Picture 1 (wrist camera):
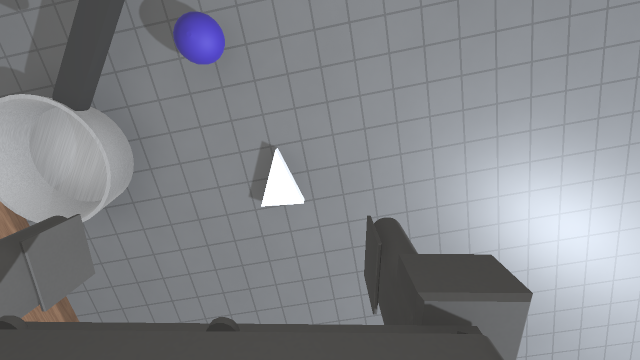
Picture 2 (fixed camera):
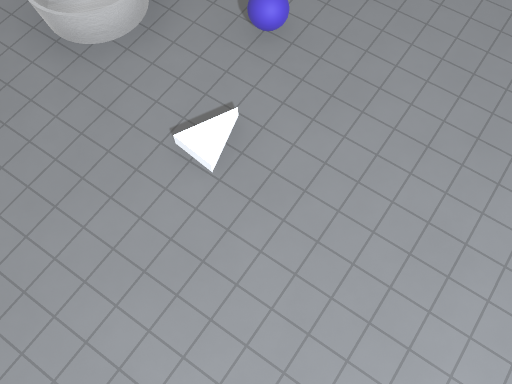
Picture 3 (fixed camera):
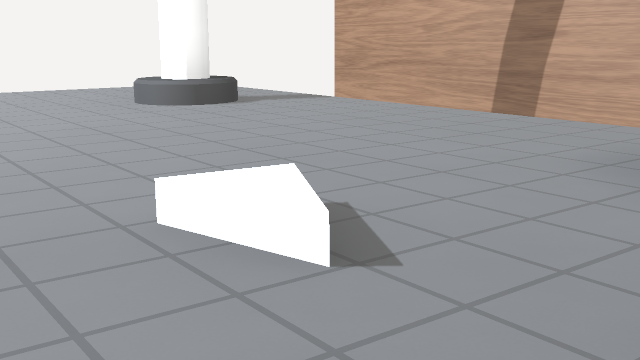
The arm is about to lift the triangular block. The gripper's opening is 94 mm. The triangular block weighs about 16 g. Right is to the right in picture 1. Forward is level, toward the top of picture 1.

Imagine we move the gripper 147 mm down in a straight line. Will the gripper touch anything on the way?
No.
